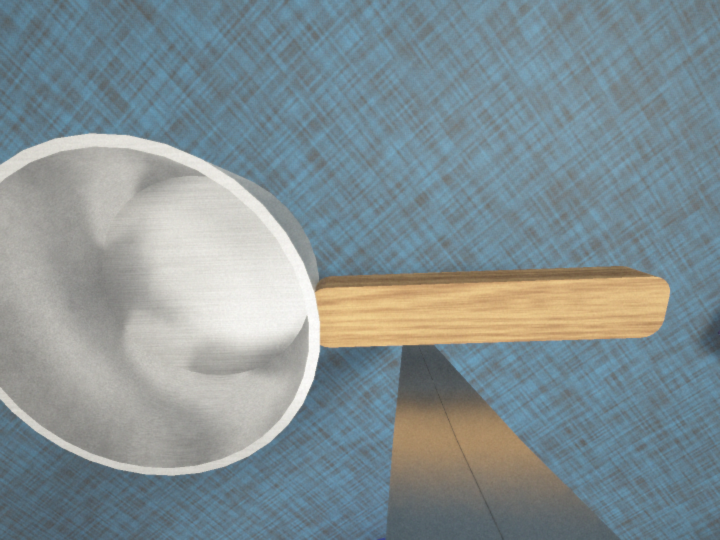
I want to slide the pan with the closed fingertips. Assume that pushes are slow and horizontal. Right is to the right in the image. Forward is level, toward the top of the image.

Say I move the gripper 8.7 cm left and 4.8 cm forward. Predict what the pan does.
It slides, and turns counterclockwise by about 30° (seen from above).
